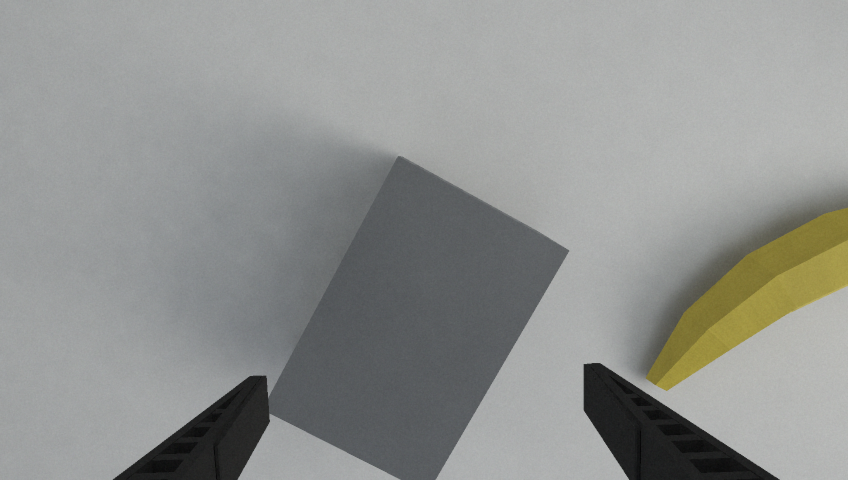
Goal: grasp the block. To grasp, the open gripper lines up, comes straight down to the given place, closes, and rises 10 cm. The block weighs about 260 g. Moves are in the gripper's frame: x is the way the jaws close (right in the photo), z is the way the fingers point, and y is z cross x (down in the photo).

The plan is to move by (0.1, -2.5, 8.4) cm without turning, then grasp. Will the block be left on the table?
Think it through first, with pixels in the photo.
Open fingertips: (321, 247) and (527, 240)
Their height above the table: 1.1 cm
Way in: a finger hits the block at (549, 239).
Answer: Yes.

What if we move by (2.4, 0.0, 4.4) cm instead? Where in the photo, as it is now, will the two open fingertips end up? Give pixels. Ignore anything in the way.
(377, 340) and (621, 331)

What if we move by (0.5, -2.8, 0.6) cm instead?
(284, 284) and (595, 272)

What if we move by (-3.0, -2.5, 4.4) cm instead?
(201, 269) and (449, 260)

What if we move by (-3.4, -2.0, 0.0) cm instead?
(122, 323) and (443, 311)
